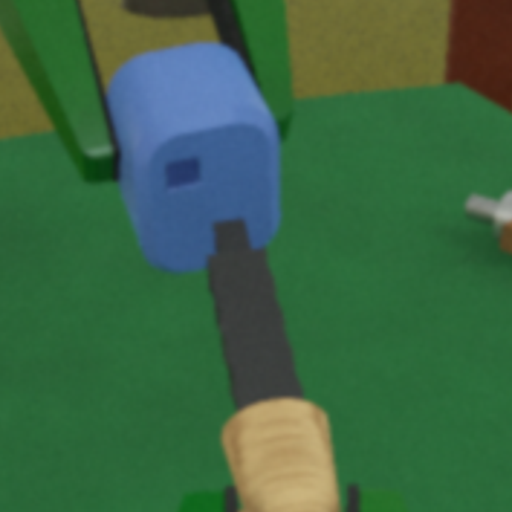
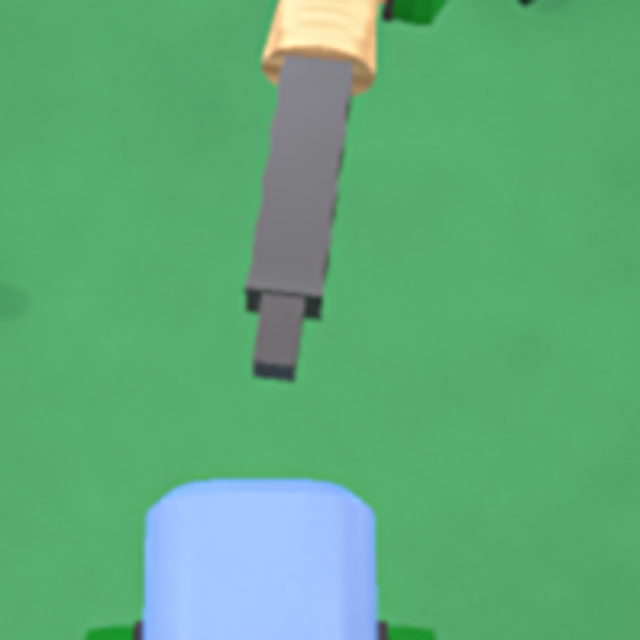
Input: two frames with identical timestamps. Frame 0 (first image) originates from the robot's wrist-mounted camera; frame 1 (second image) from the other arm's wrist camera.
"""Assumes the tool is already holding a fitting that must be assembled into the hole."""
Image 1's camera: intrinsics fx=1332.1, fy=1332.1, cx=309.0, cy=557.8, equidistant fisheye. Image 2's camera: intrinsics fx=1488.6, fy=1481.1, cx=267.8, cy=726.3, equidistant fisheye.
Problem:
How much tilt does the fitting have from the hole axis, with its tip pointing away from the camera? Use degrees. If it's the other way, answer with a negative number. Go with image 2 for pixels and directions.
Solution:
1

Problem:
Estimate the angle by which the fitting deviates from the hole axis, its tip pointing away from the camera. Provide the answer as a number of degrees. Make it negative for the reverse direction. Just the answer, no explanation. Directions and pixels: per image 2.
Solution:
1

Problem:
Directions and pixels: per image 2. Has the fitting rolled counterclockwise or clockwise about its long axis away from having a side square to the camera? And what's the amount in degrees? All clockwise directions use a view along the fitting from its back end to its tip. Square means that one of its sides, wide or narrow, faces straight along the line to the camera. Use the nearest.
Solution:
Hard to tell from this view: probably between 19° clockwise and 16° counterclockwise. A closer look or another angle would help.

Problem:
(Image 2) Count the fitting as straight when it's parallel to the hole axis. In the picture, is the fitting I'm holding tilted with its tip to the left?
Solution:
Yes

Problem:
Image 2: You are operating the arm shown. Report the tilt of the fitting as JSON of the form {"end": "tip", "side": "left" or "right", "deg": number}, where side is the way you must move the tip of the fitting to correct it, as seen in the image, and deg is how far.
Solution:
{"end": "tip", "side": "right", "deg": 8}

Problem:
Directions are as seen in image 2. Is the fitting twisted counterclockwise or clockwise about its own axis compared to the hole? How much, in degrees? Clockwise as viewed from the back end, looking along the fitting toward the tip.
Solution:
Unclear from this view: probably between 17° clockwise and 12° counterclockwise. I'd look again from closer, or from another side.
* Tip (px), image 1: (229, 231)
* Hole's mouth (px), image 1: (183, 174)
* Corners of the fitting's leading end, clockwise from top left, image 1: (212, 221), (244, 217), (245, 241), (214, 245)
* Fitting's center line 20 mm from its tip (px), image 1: (257, 354)
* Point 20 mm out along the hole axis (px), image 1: (230, 282)
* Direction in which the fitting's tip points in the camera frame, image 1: [-0.18, -0.79, 0.59]
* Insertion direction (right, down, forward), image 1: [-0.31, -0.77, 0.55]
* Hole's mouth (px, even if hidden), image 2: (301, 507)
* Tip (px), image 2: (273, 371)
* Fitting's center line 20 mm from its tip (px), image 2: (303, 168)
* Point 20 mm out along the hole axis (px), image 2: (299, 286)
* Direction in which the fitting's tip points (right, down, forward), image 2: [-0.13, 0.98, -0.17]
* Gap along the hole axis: 11.9 mm
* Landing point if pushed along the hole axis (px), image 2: (273, 507)
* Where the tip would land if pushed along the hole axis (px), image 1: (201, 170)

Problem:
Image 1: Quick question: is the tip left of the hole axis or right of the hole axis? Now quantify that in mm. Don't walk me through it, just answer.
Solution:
2.1 mm right
